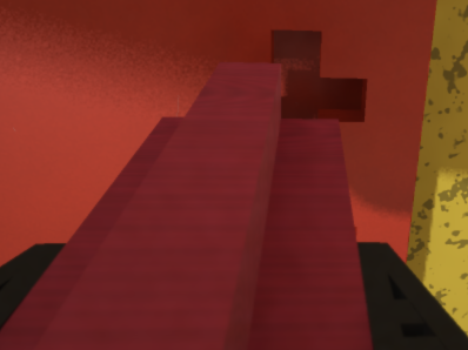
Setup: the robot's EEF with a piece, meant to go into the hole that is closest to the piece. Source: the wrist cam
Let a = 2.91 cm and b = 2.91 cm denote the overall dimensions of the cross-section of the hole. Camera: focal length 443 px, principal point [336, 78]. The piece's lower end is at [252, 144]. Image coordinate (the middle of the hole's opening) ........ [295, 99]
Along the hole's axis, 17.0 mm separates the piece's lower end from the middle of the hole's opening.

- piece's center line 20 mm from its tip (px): [233, 217]
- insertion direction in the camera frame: [-0.06, -0.33, 0.94]
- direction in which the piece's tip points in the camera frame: [-0.06, -0.33, 0.94]
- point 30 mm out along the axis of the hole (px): [289, 178]
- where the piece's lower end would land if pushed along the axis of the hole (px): [262, 105]
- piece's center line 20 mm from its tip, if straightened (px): [233, 217]
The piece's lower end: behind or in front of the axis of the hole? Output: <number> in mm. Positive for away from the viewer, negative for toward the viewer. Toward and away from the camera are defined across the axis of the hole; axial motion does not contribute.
2.4
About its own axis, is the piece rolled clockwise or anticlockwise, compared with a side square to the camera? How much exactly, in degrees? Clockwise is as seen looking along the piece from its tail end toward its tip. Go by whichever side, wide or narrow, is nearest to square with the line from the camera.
14° anticlockwise
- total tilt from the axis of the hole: 0°
